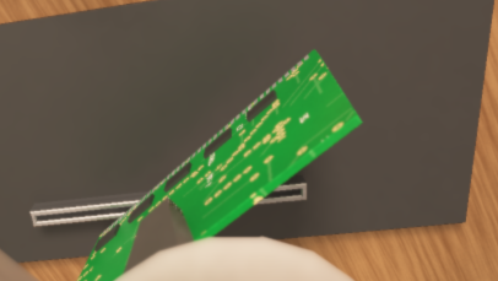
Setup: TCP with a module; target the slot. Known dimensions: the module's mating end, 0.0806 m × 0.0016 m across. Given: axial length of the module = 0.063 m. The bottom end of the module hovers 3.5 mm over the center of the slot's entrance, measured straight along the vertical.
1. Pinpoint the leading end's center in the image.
(197, 153)
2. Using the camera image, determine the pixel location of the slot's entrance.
(164, 206)
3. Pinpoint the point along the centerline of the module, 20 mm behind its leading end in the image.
(190, 179)
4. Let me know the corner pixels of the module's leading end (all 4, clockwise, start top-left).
(104, 230), (308, 54), (312, 58), (108, 234)
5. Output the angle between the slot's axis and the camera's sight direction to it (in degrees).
24
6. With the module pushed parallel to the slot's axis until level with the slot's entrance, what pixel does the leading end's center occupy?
(196, 150)
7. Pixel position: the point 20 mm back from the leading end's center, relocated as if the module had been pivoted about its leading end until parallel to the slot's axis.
(199, 179)
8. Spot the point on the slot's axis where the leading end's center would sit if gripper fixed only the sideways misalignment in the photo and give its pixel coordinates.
(163, 211)
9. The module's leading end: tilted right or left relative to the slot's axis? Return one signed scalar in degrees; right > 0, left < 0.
+6
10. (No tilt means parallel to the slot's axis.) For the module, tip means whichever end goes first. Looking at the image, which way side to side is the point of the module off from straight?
Right
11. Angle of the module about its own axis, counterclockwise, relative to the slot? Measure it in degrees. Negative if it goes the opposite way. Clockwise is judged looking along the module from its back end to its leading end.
+37
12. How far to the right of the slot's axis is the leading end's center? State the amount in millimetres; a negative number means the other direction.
+9.9
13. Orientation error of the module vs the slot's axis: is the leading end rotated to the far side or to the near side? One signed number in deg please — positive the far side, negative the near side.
0
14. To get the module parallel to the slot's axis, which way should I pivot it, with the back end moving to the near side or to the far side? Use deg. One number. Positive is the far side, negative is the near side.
0
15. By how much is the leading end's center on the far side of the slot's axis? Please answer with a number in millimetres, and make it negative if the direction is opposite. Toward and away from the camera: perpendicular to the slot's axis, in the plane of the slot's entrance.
-17.7
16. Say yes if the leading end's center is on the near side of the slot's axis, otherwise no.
Yes
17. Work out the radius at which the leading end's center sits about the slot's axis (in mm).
20.2
